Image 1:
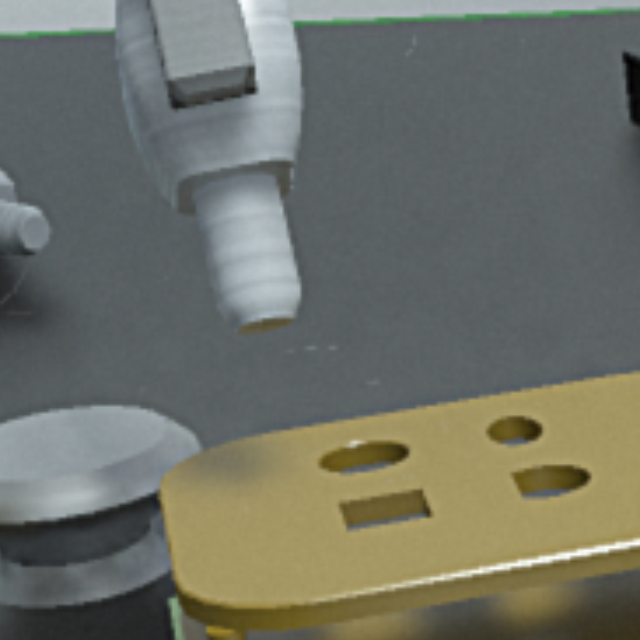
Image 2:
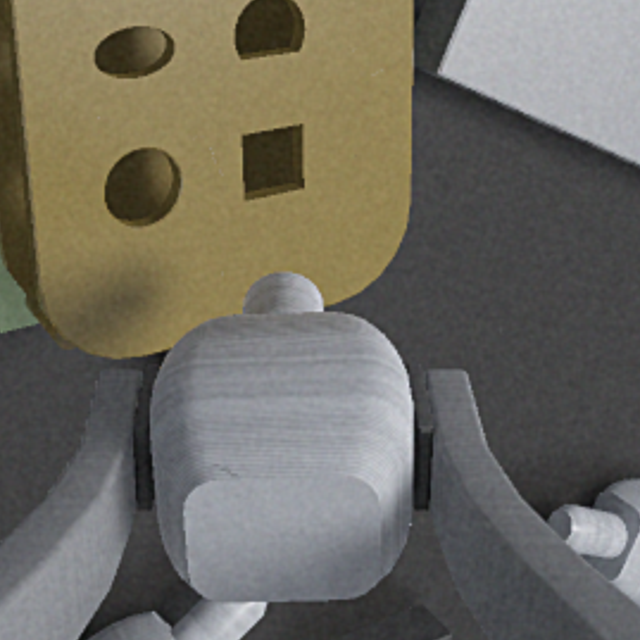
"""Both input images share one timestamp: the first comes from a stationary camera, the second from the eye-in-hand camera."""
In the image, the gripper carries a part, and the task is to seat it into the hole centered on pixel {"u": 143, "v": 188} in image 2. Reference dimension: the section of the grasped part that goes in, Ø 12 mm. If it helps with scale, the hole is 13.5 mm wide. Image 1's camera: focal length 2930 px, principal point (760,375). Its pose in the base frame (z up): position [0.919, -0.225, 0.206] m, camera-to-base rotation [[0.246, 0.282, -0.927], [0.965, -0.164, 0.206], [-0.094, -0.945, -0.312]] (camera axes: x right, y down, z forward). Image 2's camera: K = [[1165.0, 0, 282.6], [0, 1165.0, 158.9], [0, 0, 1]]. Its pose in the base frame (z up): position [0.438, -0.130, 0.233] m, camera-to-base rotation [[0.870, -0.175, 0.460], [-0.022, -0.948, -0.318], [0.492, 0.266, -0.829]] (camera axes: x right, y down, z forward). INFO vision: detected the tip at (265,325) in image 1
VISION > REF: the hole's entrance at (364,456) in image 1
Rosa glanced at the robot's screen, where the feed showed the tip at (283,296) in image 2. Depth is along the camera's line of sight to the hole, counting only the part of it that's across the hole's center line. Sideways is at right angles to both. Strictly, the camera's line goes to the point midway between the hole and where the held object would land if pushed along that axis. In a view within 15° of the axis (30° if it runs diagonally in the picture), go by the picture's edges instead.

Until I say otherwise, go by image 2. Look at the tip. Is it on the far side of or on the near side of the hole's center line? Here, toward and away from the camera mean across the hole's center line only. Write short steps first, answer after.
Image 2: tip at (283,296), hole at (143,188)
Image 1: tip at (265,325), hole at (364,456)
Let g be the gap along the axis, d the offset away from image 2's camera, and s the offset downward in image 2
s ≈ 0.7 mm
In image 2 it looks 26.8 mm out along the axis: 0.48 g + 0.87 d = 26.8
In image 1 it looks 20.3 mm out along the axis: 0.95 g - 0.25 d + 0.21 s = 20.3
Solving: g = 25.6 mm, d = 16.7 mm
Answer: far side
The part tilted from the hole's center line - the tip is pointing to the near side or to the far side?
far side
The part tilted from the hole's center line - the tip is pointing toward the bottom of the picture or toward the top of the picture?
up
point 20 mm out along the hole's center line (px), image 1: (345,328)
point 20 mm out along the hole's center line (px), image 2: (196,226)
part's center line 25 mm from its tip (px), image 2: (283,383)
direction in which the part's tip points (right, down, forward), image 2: [0.00, -0.36, 0.93]
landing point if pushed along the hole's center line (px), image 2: (209,241)
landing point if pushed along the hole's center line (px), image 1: (291,494)
